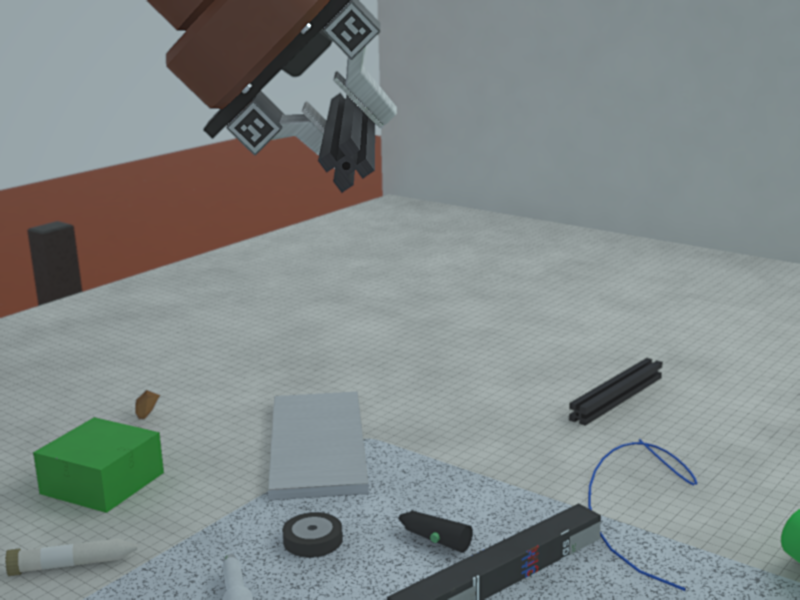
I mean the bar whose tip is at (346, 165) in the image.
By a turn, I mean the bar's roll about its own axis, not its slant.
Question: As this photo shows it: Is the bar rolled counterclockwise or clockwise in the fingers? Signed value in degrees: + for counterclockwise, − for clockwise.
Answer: -9.1

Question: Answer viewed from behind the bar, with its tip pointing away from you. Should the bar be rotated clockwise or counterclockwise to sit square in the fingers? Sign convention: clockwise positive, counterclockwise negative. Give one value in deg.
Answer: +9.1

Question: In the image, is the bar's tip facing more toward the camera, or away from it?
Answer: Toward

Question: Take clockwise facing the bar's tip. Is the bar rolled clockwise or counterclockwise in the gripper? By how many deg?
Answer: Clockwise, 9.1 deg

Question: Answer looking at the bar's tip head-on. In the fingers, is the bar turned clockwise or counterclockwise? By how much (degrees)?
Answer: Clockwise, 9.1 deg
